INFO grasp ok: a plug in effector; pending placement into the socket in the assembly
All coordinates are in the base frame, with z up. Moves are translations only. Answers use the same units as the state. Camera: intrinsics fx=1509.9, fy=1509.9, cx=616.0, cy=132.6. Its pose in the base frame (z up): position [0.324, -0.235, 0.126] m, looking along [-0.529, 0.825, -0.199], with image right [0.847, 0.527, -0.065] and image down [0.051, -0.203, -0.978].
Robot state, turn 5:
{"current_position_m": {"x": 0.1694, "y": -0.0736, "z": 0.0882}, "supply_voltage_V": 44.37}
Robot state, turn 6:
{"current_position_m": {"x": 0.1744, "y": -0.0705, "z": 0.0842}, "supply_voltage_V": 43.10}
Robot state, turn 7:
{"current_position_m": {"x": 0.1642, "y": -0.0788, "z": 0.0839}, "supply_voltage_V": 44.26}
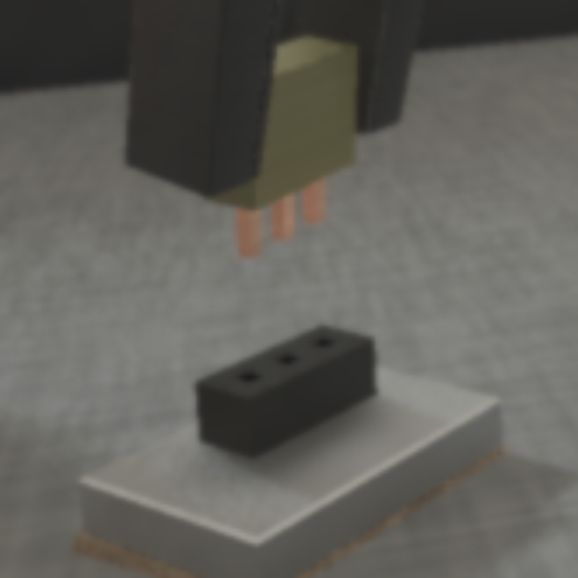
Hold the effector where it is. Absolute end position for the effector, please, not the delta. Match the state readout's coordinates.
{"x": 0.1642, "y": -0.0788, "z": 0.0839}
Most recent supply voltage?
44.26 V
